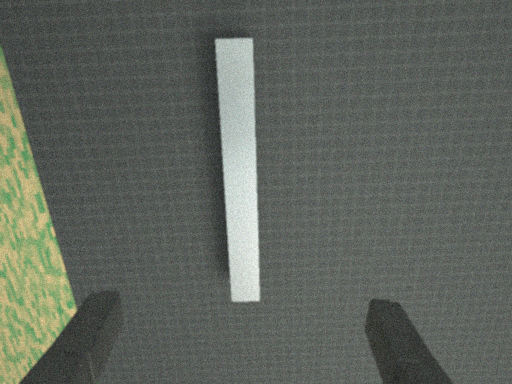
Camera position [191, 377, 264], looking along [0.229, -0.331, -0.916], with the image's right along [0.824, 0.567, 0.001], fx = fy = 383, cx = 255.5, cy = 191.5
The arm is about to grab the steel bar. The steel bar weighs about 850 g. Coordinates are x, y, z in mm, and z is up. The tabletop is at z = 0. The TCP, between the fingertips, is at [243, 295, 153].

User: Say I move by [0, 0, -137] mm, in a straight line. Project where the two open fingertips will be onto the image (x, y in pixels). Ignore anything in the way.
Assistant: [185, 173] and [314, 178]

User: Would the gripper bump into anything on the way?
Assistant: No

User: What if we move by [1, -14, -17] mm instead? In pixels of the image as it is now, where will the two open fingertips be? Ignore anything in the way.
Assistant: [123, 301] and [336, 308]

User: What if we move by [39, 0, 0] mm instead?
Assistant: [211, 352] and [440, 359]

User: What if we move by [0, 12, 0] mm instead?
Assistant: [137, 284] and [389, 292]
